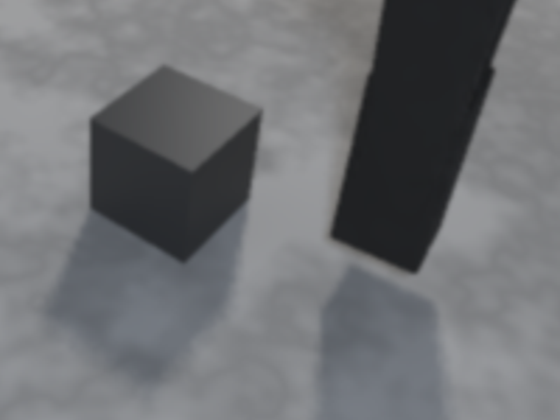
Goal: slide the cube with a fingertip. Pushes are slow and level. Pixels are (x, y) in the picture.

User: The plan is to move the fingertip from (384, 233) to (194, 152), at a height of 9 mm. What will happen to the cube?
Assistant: It slides, and turns counterclockwise by about 30° (seen from above).
